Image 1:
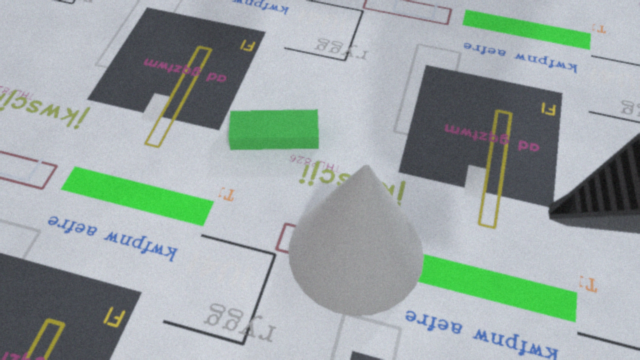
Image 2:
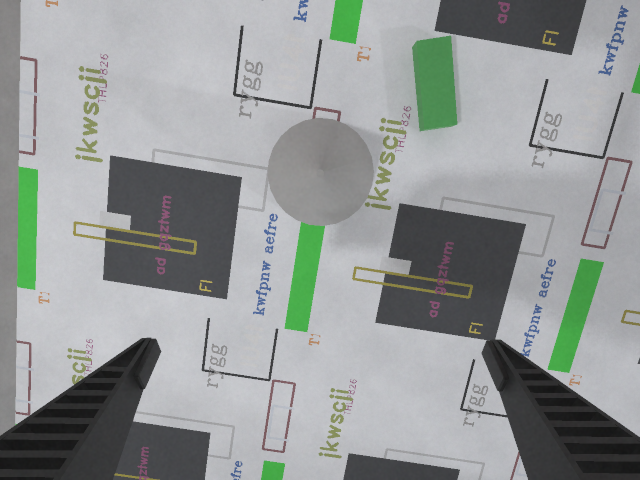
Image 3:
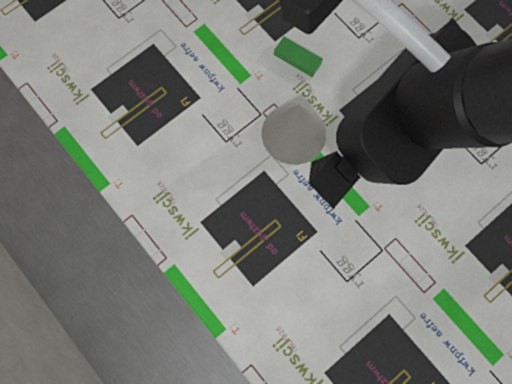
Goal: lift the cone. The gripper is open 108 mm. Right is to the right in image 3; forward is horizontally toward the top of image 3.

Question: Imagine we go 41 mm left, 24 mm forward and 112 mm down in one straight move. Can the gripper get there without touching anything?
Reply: Yes.
